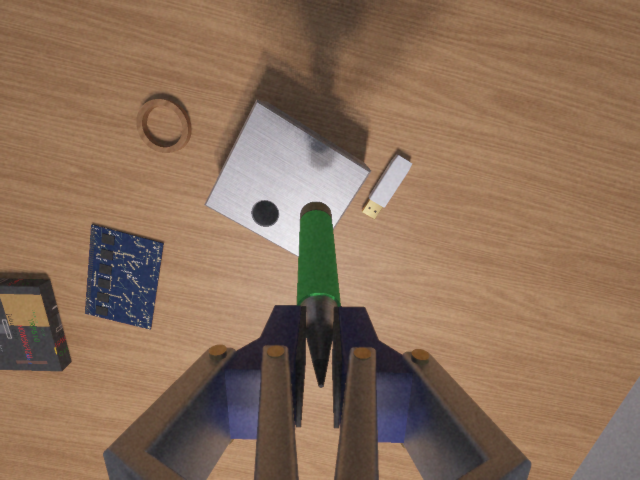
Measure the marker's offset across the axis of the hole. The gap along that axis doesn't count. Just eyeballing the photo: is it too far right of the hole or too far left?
It's too far right.

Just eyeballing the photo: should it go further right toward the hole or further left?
It should go further left.

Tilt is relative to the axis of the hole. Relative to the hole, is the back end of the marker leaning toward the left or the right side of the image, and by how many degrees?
Toward the right side, 2 degrees

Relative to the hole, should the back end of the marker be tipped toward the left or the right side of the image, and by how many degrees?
Toward the left side, 2 degrees

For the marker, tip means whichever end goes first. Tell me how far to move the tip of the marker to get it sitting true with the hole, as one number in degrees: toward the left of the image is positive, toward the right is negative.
-2°

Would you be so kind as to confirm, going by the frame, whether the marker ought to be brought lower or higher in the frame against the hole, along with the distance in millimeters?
Lower, 12.9 mm

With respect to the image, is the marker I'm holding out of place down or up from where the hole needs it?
up

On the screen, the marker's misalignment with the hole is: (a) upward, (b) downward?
(a) upward

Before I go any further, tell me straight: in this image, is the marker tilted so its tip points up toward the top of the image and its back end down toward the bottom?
Yes
